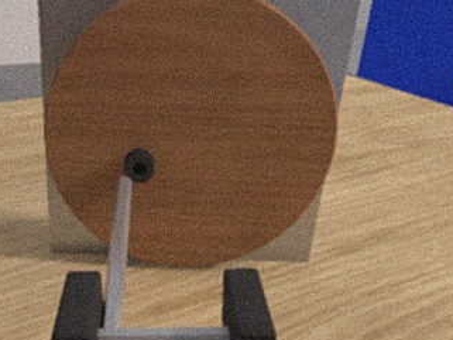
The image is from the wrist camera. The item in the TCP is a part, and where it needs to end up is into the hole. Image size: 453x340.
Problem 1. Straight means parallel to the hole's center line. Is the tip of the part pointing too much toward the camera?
Yes
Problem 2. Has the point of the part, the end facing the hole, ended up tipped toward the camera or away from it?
Toward the camera
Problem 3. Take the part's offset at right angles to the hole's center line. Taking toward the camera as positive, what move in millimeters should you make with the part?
2 mm
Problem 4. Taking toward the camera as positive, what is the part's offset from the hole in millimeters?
-2 mm
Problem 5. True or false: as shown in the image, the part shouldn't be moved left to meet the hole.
True
